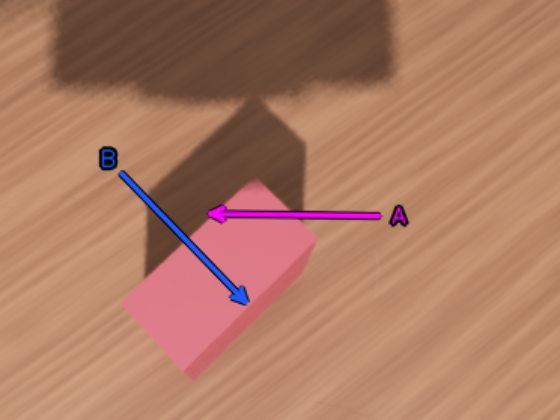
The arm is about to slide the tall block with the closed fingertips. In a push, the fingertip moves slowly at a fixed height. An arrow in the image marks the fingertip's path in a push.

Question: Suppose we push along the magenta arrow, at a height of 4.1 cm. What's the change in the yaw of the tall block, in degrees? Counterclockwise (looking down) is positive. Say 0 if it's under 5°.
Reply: 52
